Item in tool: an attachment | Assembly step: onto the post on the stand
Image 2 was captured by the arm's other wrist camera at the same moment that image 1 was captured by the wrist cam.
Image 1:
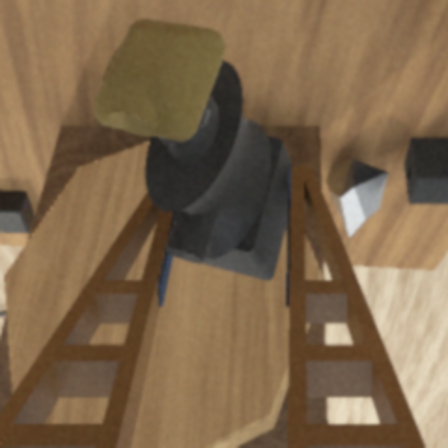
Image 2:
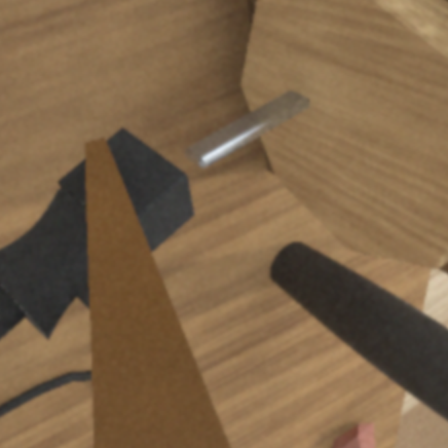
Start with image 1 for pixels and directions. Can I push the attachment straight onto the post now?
Not yet. Tilt the attachment's back end 10° right and 2° farther from the camera, pivoting on its leading end. Twist it 15° counterclockwise, as seen from its back end. Move the attachment 15 mm left and 34 mm farther from the camera. Then guide it straight on.
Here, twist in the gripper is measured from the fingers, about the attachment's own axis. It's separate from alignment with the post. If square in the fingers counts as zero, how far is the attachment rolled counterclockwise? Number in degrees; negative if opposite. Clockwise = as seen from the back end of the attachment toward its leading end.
-15
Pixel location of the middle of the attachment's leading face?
(251, 218)
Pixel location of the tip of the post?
(171, 151)
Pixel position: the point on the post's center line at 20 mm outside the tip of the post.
(161, 111)
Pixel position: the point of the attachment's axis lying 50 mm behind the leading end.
(183, 111)
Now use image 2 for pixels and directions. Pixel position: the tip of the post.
(192, 159)
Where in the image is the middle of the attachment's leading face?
(158, 171)
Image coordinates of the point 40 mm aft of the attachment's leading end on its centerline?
(22, 288)
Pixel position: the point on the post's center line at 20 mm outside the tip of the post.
(133, 193)
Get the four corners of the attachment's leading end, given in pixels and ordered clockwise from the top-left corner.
(121, 125), (188, 174), (196, 216), (133, 168)
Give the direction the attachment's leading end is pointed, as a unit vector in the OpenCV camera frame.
[0.75, -0.64, 0.18]
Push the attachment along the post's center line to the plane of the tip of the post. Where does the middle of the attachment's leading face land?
(247, 120)
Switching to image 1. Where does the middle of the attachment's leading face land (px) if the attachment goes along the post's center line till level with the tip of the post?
(256, 264)
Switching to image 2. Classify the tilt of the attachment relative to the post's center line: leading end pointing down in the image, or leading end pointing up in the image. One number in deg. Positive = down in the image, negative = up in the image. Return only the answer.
-11
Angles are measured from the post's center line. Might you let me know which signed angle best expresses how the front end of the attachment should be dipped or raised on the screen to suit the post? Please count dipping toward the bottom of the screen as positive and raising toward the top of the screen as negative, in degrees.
+11°
